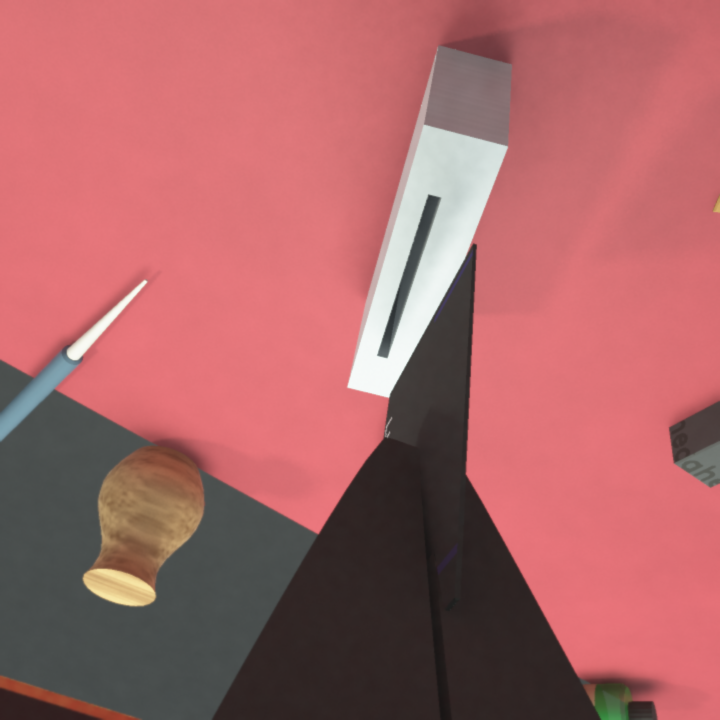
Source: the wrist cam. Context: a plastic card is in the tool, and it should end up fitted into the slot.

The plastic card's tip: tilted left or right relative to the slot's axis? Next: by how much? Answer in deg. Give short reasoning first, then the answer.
Tip at (429, 325)
30 mm back along its center line: (419, 419)
If it were straight, that would be at (416, 421)
The difference has a component of 2.5 px right
At about 4.62 px/mm, that's 2.5 / 4.62 = 0.5 mm
Its rear end leans asin(0.5 / 30) = 1° that way, so its tip points left
Answer: left, 1°

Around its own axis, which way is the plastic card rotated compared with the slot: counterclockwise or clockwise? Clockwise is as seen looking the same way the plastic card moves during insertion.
clockwise

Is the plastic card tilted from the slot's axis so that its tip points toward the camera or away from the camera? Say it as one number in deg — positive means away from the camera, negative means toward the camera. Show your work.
If it were straight, the plastic card would be seen about 44° from end-on
It's seen about 42° from end-on
Its rear end leans 44 - 42 = 2° toward the camera, so its tip points away from the camera
Answer: 2

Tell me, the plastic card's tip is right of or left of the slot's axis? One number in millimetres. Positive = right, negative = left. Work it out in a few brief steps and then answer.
Tip at (429, 325), slot at (405, 284)
Gap along the axis ≈ 12.9 mm
Pushed straight in, it lands at (433, 290)
Its miss has a component of 28.5 px right
Scale that way ≈ 3.96 px/mm
Offset = 28.5 / 3.96 = 7.2 mm
Answer: 7.2

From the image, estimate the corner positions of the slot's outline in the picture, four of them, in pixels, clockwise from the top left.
(428, 194), (441, 197), (387, 358), (376, 356)

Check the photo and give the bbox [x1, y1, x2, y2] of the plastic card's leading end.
[391, 247, 474, 391]

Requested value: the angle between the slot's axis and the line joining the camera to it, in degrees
42°

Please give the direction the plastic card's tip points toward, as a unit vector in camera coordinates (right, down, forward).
[0.13, -0.71, 0.70]
